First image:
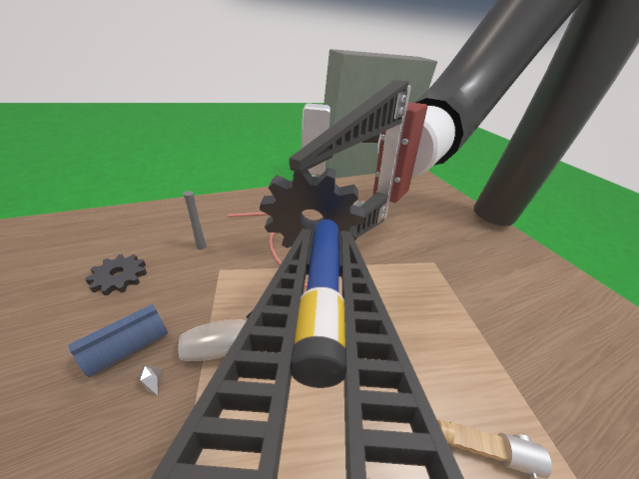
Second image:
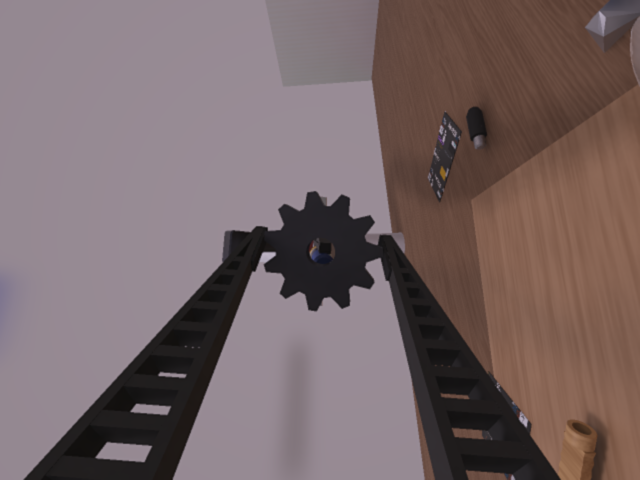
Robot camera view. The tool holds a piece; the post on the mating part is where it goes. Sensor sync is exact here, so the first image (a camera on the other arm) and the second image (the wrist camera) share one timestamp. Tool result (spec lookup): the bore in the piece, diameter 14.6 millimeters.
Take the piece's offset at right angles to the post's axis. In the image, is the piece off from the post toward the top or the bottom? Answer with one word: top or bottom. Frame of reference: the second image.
top
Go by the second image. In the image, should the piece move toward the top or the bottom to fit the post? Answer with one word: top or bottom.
bottom
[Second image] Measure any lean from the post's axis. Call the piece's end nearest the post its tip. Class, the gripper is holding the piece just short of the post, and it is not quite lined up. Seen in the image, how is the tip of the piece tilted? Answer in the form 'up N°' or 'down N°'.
up 3°
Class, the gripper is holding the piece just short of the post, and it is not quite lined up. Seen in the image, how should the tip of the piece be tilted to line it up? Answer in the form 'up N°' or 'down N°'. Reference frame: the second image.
down 3°
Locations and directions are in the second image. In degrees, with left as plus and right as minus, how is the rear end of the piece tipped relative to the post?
+10°
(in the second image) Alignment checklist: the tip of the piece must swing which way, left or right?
left
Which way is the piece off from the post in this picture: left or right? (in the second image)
left
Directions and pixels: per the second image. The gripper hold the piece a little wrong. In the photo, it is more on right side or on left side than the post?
Left side
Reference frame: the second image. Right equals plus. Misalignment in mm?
-1 mm
